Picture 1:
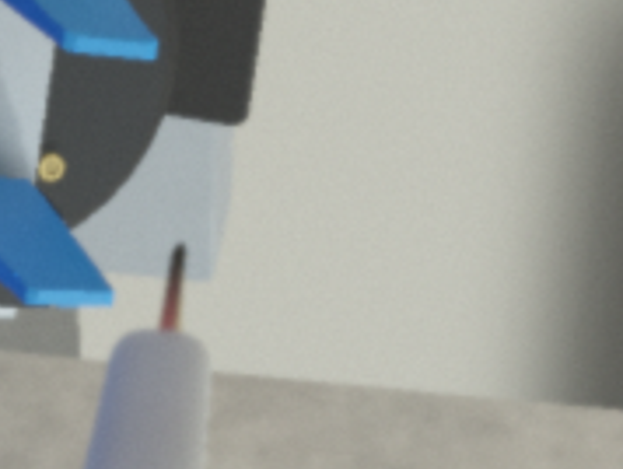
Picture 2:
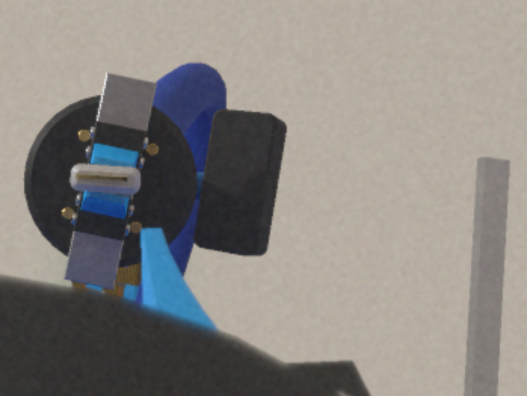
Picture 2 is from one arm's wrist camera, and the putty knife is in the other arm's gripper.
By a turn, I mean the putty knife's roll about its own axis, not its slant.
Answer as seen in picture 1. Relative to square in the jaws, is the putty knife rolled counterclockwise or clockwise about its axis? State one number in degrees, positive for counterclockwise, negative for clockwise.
-8
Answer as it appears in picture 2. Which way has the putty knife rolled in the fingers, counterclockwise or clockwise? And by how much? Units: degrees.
8 degrees counterclockwise
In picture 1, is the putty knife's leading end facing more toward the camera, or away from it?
away
